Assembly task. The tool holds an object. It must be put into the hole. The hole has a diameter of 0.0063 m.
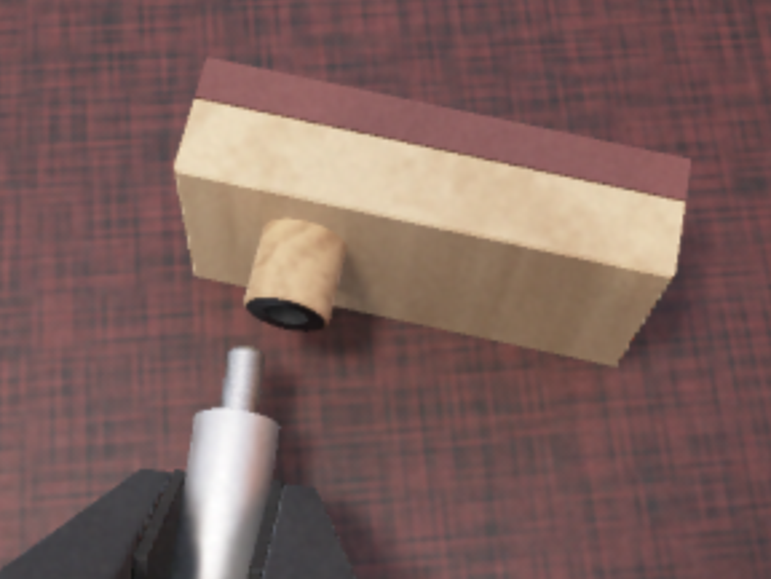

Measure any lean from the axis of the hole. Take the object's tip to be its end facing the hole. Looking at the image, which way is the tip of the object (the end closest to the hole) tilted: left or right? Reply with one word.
left

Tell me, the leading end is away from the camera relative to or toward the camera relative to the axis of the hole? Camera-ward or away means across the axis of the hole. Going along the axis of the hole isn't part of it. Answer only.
Away
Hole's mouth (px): (285, 314)
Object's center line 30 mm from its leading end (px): (218, 554)
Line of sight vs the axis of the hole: 69.3°
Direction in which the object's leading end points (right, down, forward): [0.10, -0.92, 0.37]
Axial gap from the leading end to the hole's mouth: 3.8 mm
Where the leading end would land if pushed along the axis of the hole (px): (253, 326)
